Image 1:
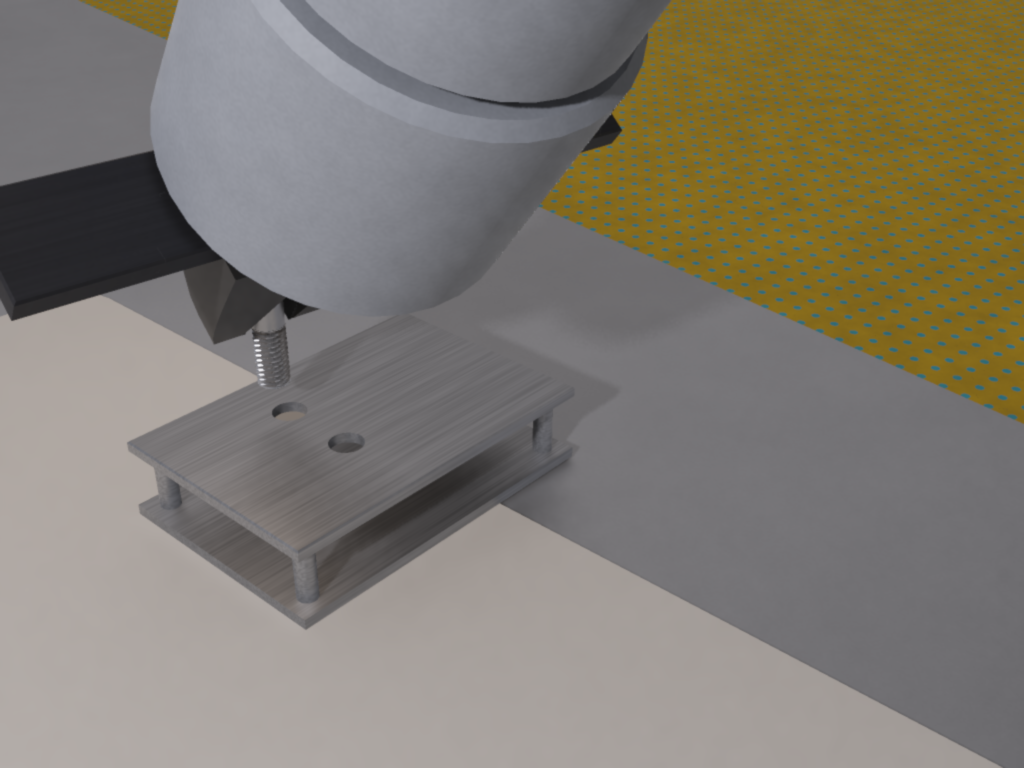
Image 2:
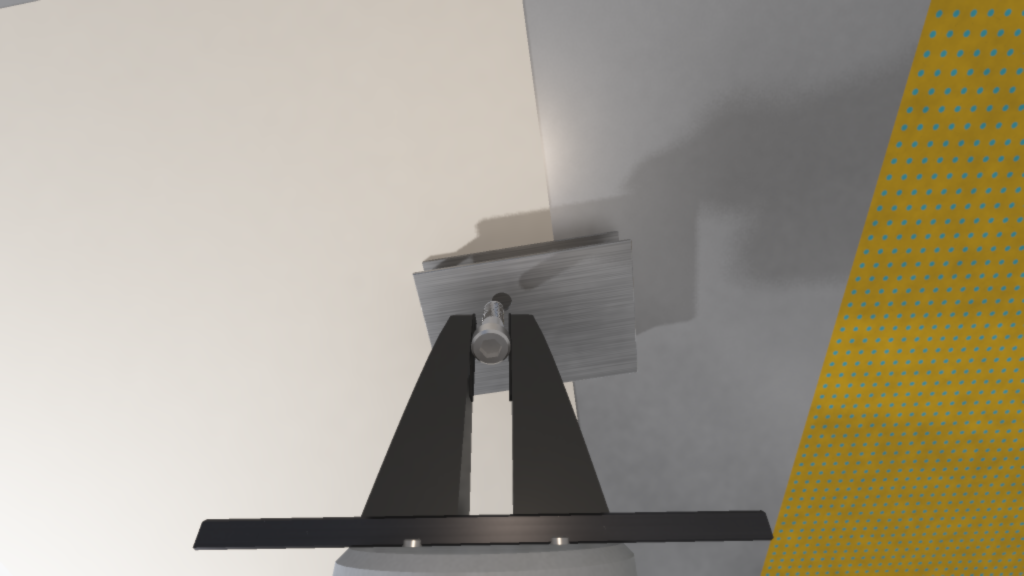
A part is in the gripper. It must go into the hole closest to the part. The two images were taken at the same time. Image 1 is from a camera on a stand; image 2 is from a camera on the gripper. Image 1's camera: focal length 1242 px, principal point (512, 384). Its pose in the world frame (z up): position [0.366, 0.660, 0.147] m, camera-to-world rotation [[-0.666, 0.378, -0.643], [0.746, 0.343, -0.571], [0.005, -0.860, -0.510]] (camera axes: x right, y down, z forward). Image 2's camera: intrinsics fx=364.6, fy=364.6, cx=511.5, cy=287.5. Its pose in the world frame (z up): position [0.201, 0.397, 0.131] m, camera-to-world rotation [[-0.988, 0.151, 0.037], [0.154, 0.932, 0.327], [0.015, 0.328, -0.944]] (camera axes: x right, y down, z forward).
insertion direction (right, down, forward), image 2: [-0.02, -0.33, 0.94]
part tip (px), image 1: (274, 381)
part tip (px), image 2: (493, 309)
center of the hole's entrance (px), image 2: (501, 302)
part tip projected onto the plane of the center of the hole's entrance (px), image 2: (494, 301)
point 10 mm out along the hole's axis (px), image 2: (501, 311)
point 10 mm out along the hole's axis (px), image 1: (286, 375)
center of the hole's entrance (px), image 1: (289, 411)
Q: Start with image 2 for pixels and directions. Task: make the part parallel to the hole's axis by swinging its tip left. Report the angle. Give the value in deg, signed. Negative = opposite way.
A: 0.0
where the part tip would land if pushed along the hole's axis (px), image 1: (278, 414)
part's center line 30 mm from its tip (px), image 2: (490, 346)
